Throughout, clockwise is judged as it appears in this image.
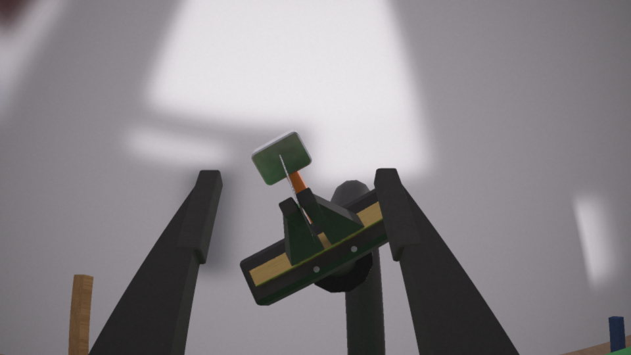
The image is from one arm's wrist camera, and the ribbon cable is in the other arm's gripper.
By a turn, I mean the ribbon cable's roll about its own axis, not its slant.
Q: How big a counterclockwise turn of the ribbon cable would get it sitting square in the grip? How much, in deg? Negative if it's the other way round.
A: 6
